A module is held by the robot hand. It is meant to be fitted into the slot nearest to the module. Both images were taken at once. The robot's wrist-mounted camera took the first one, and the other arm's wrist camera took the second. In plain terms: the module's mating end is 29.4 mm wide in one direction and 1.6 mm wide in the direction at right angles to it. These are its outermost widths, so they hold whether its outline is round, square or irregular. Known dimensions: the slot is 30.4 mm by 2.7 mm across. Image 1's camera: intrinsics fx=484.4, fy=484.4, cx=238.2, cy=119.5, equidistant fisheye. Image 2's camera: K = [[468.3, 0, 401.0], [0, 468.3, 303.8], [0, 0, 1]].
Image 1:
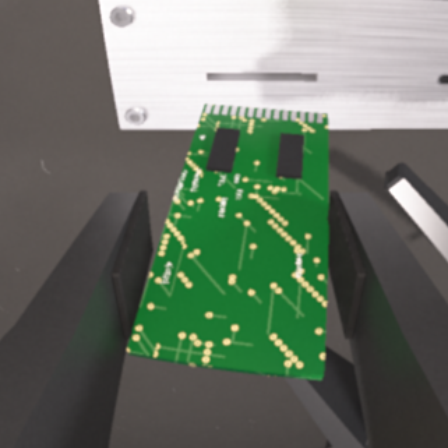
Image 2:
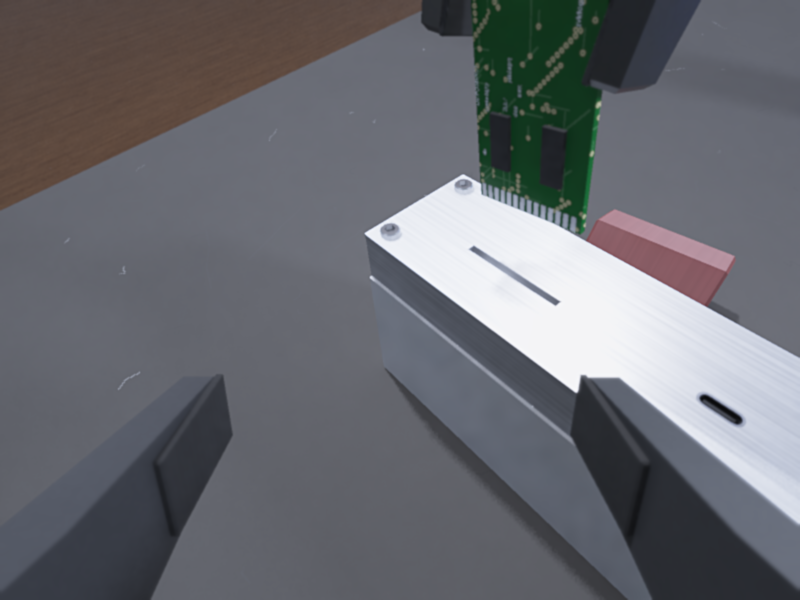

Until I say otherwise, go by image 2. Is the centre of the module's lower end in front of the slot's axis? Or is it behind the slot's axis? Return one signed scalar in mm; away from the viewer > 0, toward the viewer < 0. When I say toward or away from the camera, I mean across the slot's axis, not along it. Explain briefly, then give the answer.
Image 2: leading end at [528, 212], slot at [512, 273]
Image 1: leading end at [265, 110], slot at [262, 76]
Let g be the gap along the axis, d the offset away from image 2's camera, and s the offset to the right in image 2
s ≈ 1.5 mm
In image 2 it looks 15.2 mm out along the axis: 0.71 g + 0.7 d - 0.01 s = 15.2
In image 1 it looks 8.0 mm out along the axis: 0.53 g - 0.75 d - 0.39 s = 8.0
Solving: g = 19.3 mm, d = 2.2 mm
Answer: 2.2
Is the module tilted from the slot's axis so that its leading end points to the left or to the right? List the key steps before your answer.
Leading end at [528, 212]
30 mm back along its center line: [532, 83]
If it were straight, that would be at [551, 87]
The difference has a component of 19.4 px to the left
At about 5.26 px/mm, that's 19.4 / 5.26 = 3.7 mm
Its back end leans asin(3.7 / 30) = 7° that way, so its leading end points to the right
Answer: Right
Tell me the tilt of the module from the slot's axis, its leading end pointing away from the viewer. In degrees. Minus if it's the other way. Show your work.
If it were straight, the module would be seen about 53° from end-on
It's seen about 56° from end-on
Its back end leans 56 - 53 = 3° away from the viewer, so its leading end points toward the viewer
Answer: -3
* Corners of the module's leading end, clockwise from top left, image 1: [204, 102], [328, 112], [327, 118], [204, 108]
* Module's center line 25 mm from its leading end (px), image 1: [253, 185]
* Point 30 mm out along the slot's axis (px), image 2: [527, 178]
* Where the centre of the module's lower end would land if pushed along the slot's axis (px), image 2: [518, 269]
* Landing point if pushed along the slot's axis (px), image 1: [262, 68]
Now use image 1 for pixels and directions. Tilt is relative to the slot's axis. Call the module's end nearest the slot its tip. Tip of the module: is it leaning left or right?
Right.
